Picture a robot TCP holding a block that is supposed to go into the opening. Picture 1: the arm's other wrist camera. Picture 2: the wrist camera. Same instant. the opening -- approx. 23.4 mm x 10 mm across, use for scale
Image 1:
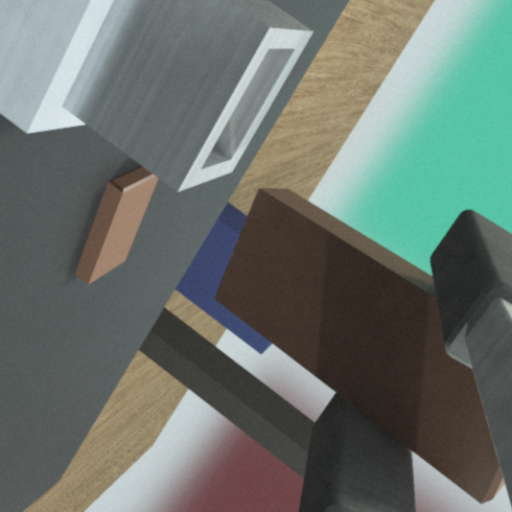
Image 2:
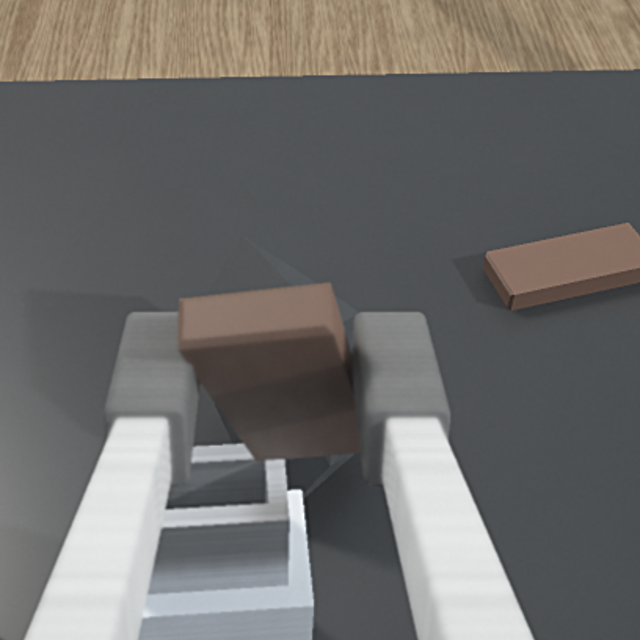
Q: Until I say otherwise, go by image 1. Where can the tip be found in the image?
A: (248, 240)

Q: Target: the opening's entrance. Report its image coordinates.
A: (248, 108)

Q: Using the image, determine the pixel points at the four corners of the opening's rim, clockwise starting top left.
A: (268, 48), (295, 48), (231, 159), (200, 169)

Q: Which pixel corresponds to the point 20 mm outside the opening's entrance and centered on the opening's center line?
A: (345, 176)

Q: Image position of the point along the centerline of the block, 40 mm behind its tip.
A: (437, 369)

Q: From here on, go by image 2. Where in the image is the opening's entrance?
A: (204, 484)

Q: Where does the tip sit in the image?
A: (313, 438)

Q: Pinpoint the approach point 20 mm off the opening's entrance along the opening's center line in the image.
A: (199, 418)

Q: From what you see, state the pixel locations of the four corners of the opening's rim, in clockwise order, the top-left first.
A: (142, 465), (265, 458), (268, 503), (140, 511)

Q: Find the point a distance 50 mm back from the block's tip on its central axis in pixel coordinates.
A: (259, 328)

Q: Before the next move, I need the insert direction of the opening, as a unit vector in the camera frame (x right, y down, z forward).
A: [0.00, 0.71, 0.71]

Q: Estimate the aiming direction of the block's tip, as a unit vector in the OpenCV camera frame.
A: [0.18, 0.44, 0.88]

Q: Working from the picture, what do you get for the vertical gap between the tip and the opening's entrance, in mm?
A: 11.5 mm

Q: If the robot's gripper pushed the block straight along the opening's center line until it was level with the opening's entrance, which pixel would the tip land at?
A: (311, 474)

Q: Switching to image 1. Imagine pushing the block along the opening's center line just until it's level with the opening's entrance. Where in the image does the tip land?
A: (196, 202)

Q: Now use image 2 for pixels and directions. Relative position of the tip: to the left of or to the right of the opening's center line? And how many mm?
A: Right, 20.0 mm

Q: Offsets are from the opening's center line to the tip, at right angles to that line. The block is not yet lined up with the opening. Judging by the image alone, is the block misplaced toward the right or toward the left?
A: Toward the right

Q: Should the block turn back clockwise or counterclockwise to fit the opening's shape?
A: counterclockwise

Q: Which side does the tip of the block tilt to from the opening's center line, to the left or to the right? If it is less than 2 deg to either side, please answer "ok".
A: Right

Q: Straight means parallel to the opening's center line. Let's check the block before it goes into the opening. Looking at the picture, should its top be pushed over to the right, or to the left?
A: Right

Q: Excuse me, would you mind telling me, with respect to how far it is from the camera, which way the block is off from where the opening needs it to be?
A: Too far from the camera

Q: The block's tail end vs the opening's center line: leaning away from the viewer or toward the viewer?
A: Toward

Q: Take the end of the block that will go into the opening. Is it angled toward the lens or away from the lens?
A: Away from the lens

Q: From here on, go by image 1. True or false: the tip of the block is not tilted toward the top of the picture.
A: True

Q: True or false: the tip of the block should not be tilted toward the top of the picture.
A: False
